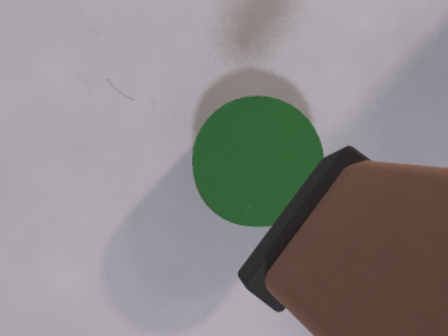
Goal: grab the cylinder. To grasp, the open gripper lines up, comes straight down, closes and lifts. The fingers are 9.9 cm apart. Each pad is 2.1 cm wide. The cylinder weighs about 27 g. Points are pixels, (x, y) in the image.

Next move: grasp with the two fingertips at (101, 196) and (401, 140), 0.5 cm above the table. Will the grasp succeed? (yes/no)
yes
